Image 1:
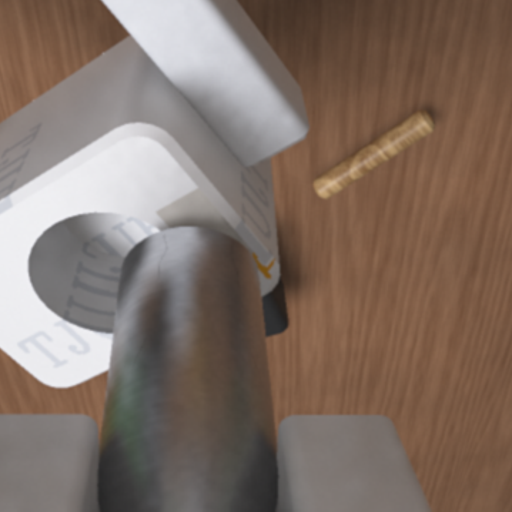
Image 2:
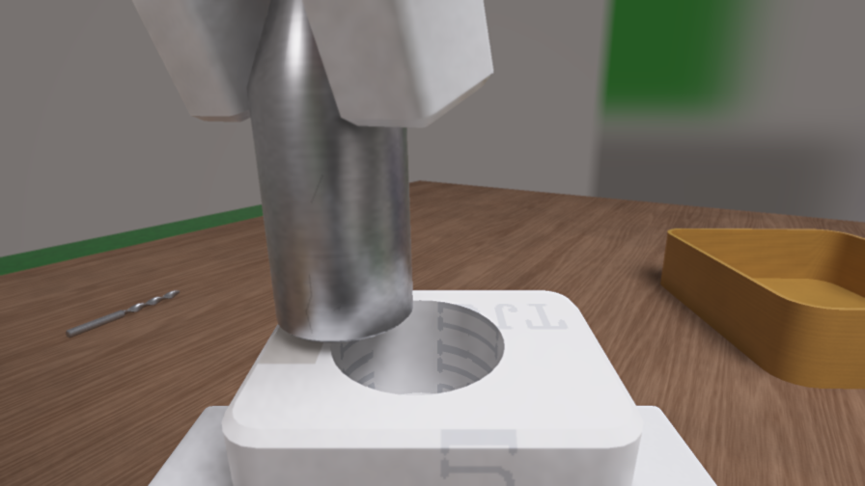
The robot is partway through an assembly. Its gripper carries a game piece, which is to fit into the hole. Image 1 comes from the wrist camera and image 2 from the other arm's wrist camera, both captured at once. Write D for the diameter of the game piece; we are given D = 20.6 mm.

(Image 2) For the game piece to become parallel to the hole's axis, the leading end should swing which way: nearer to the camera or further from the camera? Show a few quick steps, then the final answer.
If it were straight, the game piece would be seen about 62° from end-on
It's seen about 65° from end-on
Its back end leans 65 - 62 = 3° further from the camera, so its leading end points nearer to the camera
So: Further

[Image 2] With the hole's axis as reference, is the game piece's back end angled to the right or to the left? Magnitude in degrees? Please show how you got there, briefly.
Leading end at [346, 310]
30 mm back along its center line: [330, 109]
If it were straight, that would be at [332, 110]
The difference has a component of 2.9 px to the left
At about 7.59 px/mm, that's 2.9 / 7.59 = 0.4 mm
Its back end leans asin(0.4 / 30) = 1° that way, so its leading end points to the right
So: 1° left

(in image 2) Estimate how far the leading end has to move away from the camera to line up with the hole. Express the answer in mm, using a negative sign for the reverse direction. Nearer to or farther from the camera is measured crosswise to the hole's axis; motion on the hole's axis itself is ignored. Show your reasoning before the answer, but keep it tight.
Image 2: leading end at [346, 310], hole at [418, 339]
Image 1: leading end at [189, 277], hole at [108, 276]
Let g be the gap along the axis, d the offset away from image 2's camera, and s the offset to the right in image 2
s ≈ -10.4 mm
In image 2 it looks 4.6 mm out along the axis: 0.85 g + 0.53 d + 0.05 s = 4.6
In image 1 it looks 11.7 mm across the axis (right is positive): 0.82 d - 0.57 s = 11.7
Solving: g = 1.6 mm, d = 7.0 mm
So: -7.0

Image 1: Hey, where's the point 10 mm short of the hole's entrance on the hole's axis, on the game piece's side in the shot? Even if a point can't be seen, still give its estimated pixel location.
[98, 325]

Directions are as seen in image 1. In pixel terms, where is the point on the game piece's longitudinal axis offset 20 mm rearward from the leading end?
[188, 390]

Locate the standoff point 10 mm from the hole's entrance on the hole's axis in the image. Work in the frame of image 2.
[417, 276]

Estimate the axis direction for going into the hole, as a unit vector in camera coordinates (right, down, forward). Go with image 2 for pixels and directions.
[0.00, 0.94, 0.35]

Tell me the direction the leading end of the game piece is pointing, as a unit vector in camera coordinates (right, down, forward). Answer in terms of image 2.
[0.02, 0.95, 0.30]

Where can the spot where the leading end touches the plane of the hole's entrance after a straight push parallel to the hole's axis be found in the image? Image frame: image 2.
[347, 319]

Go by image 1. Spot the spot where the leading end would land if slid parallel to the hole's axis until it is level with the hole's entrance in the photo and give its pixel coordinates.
[190, 270]
